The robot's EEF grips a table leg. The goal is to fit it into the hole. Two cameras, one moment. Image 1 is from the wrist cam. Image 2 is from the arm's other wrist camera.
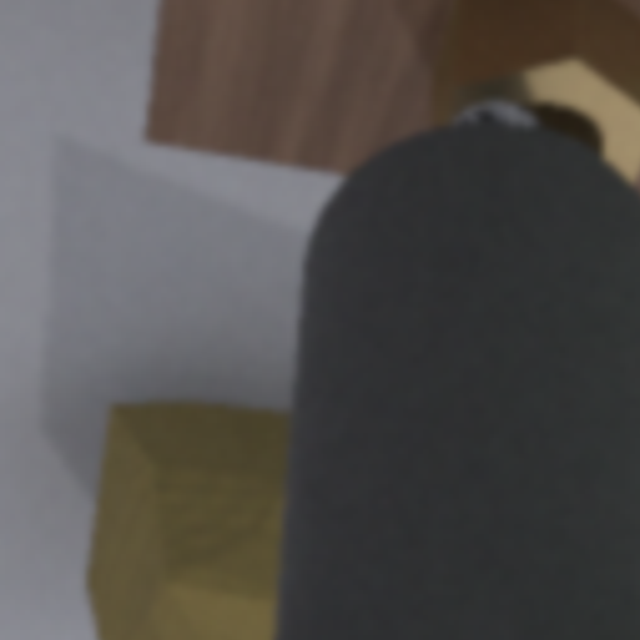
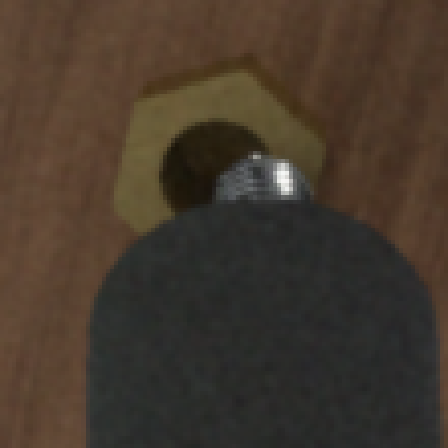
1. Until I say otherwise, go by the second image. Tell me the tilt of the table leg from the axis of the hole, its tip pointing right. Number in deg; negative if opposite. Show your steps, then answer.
Tip at (262, 195)
30 mm back along its center line: (263, 414)
If it were straight, that would be at (249, 283)
The difference has a component of 13.1 px right
At about 14.53 px/mm, that's 13.1 / 14.53 = 0.9 mm
Its rear end leans asin(0.9 / 30) = 2° that way, so its tip points left
Final answer: -2
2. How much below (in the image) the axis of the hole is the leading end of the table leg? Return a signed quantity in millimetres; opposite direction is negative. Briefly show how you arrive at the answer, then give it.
Tip at (262, 195), hole at (217, 176)
Gap along the axis ≈ 1.3 mm
Pushed straight in, it lands at (263, 191)
Its miss has a component of 14.6 px down in the image
Scale that way ≈ 11.86 px/mm
Offset = 14.6 / 11.86 = 1.2 mm
Final answer: 1.2
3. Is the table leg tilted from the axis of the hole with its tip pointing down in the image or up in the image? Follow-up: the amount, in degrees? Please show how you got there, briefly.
Tip at (262, 195)
30 mm back along its center line: (263, 414)
If it were straight, that would be at (249, 283)
The difference has a component of 137.7 px down in the image
At about 13.9 px/mm, that's 137.7 / 13.9 = 9.9 mm
Its rear end leans asin(9.9 / 30) = 19° that way, so its tip points up in the image
Final answer: 19 deg up
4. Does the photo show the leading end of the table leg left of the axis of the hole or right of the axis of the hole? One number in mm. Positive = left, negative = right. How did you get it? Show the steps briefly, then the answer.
Tip at (262, 195), hole at (217, 176)
Gap along the axis ≈ 1.3 mm
Pushed straight in, it lands at (263, 191)
Its miss has a component of 45.3 px right
Scale that way ≈ 12.24 px/mm
Offset = 45.3 / 12.24 = 3.7 mm
Final answer: -3.7
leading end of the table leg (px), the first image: (495, 147)
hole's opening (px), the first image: (543, 146)
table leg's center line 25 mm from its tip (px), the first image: (486, 317)
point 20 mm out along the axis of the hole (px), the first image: (547, 349)
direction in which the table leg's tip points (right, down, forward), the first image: [0.04, -0.64, 0.77]
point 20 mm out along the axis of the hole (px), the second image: (203, 229)
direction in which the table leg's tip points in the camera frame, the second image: [0.00, -0.72, 0.69]
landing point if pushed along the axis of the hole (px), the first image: (495, 135)
